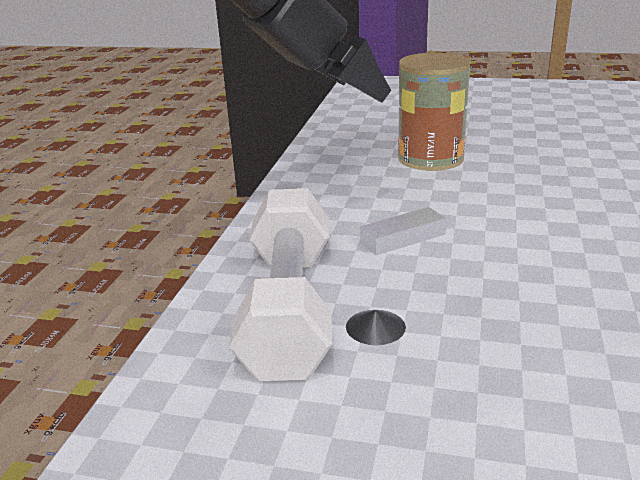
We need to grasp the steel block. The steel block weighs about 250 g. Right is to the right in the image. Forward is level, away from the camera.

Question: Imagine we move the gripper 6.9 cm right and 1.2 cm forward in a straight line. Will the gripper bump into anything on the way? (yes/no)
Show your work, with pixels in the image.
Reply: Path of the gripper's tip: [364, 87] to [438, 80]
Height above the table: 11.5 cm to 11.5 cm
Nothing is in the way.
Answer: no
